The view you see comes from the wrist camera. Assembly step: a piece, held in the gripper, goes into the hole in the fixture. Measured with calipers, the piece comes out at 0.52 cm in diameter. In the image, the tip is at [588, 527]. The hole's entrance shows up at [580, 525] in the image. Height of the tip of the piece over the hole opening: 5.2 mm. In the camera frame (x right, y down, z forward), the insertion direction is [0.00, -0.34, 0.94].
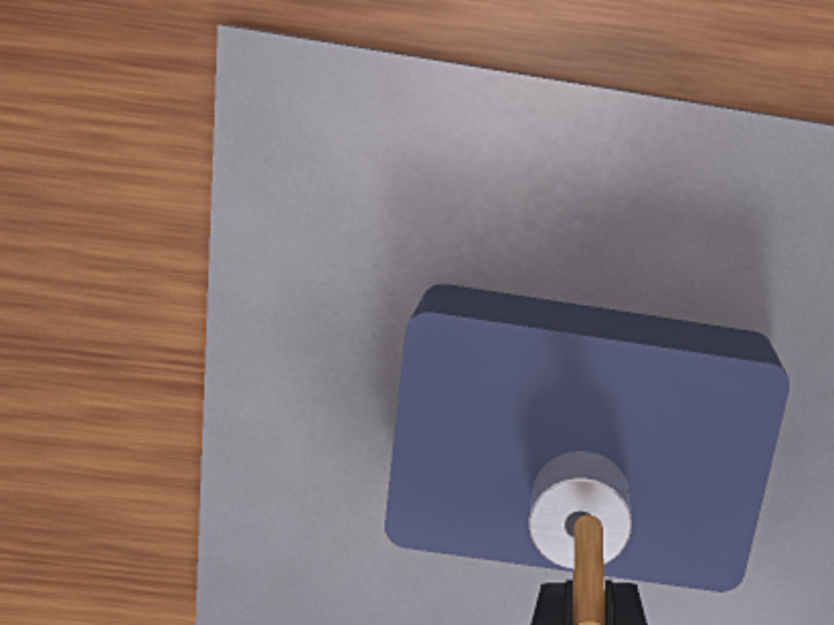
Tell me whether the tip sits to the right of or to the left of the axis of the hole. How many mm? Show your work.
Tip at [588, 527], hole at [580, 525]
Gap along the axis ≈ 5.2 mm
Pushed straight in, it lands at [588, 514]
Its miss has a component of 8.1 px to the right
Scale that way ≈ 5.36 px/mm
Offset = 8.1 / 5.36 = 1.5 mm
=> 1.5 mm right

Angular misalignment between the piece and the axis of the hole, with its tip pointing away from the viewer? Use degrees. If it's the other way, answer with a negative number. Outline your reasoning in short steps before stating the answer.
If it were straight, the piece would be seen about 29° from end-on
It's seen about 29° from end-on
Its tail end leans 29 - 29 = 0°
=> 0

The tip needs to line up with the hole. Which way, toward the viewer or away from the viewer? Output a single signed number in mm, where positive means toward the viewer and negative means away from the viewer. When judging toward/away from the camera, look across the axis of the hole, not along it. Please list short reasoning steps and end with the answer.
Tip at [588, 527], hole at [580, 525]
Gap along the axis ≈ 5.2 mm
Pushed straight in, it lands at [588, 514]
Its miss has a component of 11.5 px toward the viewer
Scale that way ≈ 4.77 px/mm
Offset = 11.5 / 4.77 = 2.4 mm
=> -2.4

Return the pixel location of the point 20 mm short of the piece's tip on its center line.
[588, 587]

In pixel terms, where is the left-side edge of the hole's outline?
[564, 525]

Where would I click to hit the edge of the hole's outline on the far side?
[580, 539]

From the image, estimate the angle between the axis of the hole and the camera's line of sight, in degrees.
28

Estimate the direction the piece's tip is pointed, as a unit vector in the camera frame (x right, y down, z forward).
[0.00, -0.35, 0.94]

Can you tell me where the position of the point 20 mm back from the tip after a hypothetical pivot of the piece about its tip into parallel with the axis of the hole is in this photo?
[588, 586]
